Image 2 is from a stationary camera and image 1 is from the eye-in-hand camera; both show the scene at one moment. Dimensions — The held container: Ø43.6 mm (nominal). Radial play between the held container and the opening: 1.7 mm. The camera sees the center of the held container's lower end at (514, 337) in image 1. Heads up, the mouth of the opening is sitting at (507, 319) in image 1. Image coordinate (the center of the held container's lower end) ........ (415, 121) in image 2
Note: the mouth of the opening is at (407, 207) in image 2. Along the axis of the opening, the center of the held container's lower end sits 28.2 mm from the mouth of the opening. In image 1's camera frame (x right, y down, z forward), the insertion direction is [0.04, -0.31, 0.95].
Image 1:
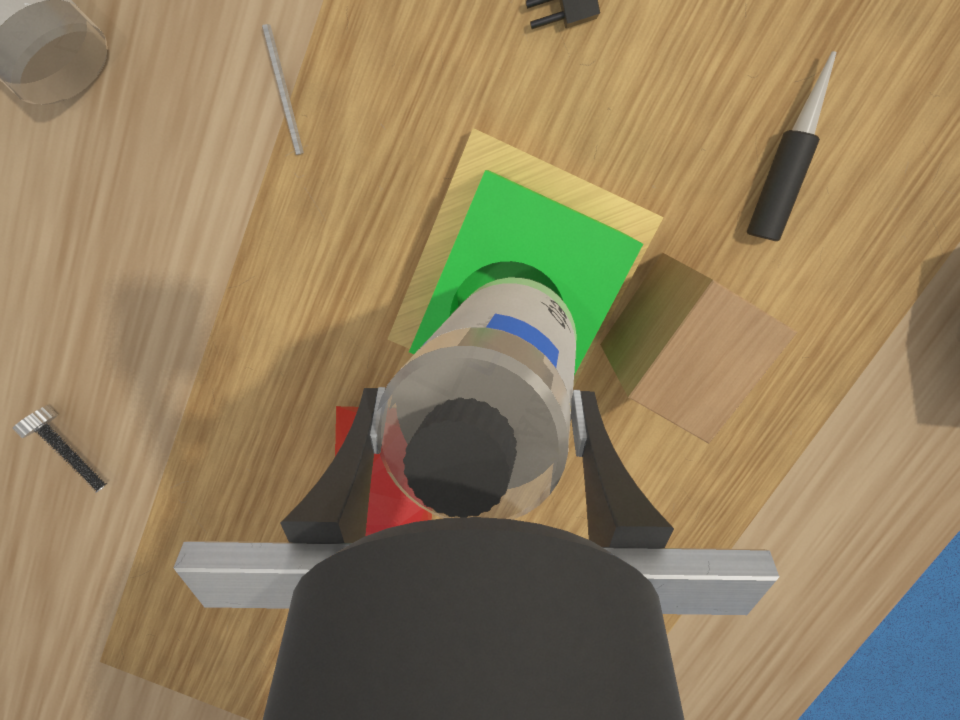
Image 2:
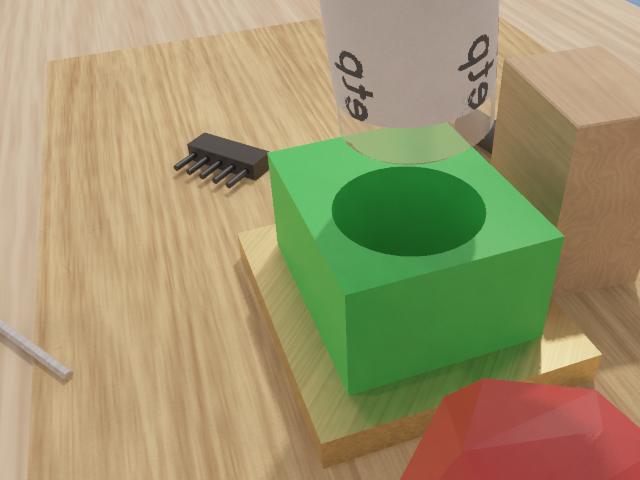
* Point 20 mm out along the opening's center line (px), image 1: (507, 332)
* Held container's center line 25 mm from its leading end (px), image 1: (505, 358)
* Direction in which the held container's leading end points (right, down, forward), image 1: [0.18, -0.31, 0.94]
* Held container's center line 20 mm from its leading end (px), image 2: (411, 58)
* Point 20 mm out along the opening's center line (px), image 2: (410, 151)
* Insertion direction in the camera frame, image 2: [0.05, 0.78, 0.62]
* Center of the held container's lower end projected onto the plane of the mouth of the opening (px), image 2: (412, 203)
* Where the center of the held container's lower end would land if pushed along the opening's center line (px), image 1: (514, 317)

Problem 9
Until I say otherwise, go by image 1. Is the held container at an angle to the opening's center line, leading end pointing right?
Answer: Yes

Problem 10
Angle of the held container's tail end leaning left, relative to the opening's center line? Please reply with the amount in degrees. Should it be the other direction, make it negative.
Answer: 7.6

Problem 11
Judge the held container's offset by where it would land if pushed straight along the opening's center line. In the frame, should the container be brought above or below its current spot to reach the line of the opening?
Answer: Below

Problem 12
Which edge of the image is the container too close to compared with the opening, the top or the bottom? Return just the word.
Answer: top

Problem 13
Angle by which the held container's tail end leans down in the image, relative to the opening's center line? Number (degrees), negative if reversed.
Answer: -0.2

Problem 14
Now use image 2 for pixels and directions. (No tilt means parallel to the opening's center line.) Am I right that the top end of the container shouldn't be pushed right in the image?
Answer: No

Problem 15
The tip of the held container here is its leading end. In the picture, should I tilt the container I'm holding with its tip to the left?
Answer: Yes

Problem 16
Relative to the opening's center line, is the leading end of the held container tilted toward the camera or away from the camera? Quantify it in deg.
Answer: Away, 5.7°

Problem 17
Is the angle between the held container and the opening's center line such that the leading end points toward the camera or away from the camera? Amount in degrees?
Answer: Away, 5.7°
